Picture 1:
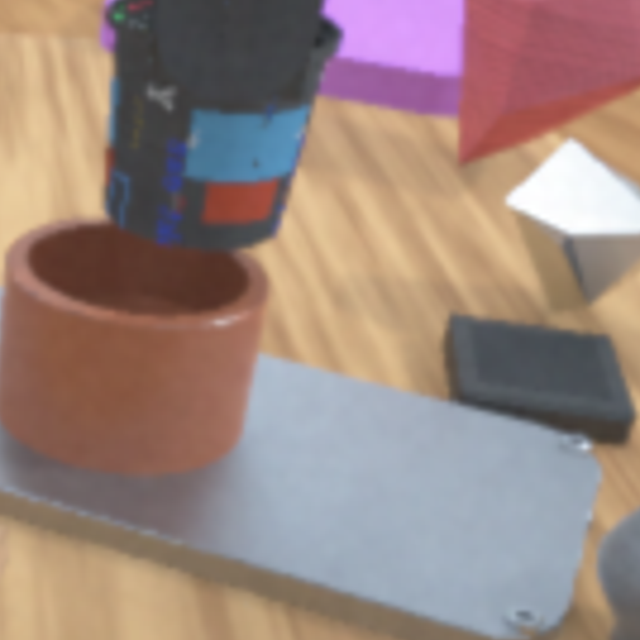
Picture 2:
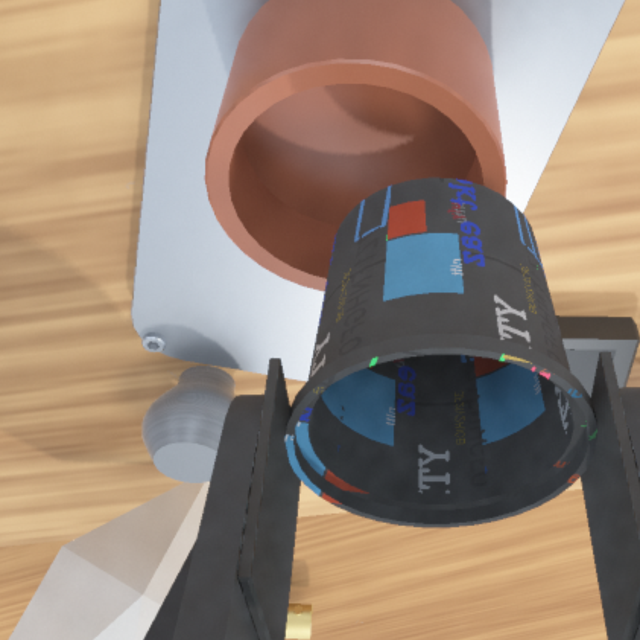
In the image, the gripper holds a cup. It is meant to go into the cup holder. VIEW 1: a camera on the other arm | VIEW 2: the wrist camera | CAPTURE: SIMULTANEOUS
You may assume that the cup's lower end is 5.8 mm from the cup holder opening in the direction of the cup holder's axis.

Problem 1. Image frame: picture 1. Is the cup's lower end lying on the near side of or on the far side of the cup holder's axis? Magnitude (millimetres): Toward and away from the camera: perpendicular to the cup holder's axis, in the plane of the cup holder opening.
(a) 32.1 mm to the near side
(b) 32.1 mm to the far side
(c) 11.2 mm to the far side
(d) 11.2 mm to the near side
c
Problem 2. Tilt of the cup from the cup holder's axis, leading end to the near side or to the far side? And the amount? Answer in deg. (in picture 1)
0°
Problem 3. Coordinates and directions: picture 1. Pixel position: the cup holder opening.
[137, 267]
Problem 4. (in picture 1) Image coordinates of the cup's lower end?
[190, 214]
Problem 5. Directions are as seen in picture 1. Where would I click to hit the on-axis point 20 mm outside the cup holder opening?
[154, 148]
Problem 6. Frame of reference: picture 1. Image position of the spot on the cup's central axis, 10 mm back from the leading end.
[200, 156]
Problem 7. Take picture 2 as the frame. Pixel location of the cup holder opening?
[356, 192]
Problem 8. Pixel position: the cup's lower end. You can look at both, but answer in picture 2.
[434, 257]
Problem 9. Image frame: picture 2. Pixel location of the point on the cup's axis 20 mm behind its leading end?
[438, 366]
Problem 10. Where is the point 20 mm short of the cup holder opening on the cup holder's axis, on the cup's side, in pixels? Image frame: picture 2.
[349, 293]
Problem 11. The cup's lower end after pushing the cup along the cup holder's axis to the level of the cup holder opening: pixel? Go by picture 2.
[433, 230]
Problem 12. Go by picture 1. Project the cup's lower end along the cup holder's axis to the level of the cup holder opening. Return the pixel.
[185, 246]
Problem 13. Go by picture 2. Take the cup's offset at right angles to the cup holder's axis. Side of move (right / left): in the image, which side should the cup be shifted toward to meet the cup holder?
Left
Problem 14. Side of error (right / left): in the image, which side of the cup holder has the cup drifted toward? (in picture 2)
Right
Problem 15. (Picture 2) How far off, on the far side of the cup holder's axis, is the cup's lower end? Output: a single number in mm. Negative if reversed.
7.0
